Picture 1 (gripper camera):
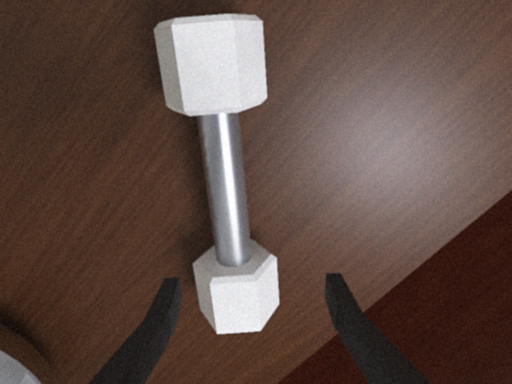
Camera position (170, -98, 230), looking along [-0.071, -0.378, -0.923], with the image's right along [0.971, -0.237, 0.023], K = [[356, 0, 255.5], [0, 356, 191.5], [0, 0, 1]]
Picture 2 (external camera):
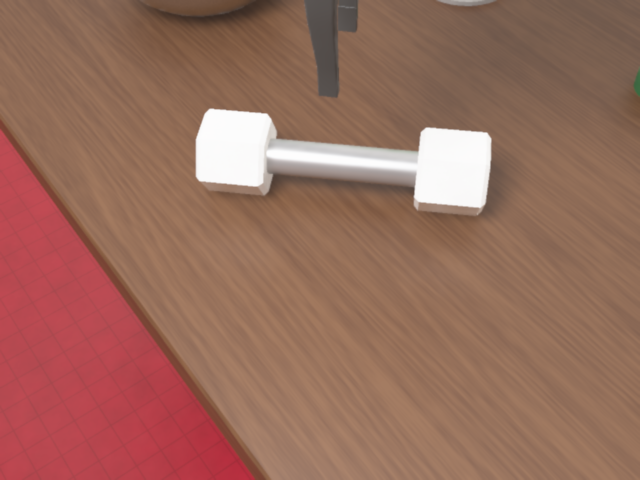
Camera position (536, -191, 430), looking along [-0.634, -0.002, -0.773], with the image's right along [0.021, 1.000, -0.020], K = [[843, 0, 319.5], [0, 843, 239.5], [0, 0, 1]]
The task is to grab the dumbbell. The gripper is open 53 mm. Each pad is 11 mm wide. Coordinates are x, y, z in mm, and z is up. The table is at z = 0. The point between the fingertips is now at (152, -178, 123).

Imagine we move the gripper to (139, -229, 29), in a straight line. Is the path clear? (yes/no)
no
